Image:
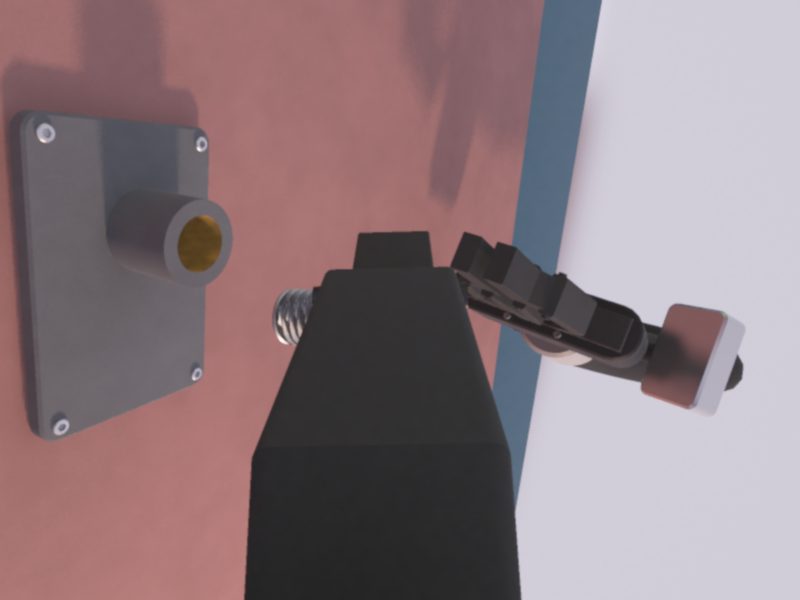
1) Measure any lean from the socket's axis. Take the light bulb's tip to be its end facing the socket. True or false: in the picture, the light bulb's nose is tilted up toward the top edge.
False
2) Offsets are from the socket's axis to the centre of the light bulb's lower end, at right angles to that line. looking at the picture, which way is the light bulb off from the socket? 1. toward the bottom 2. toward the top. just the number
1
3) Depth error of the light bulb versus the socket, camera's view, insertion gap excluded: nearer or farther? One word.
farther
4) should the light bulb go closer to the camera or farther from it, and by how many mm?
closer to the camera, 7.1 mm
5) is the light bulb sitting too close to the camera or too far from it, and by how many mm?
too far from the camera, 7.1 mm
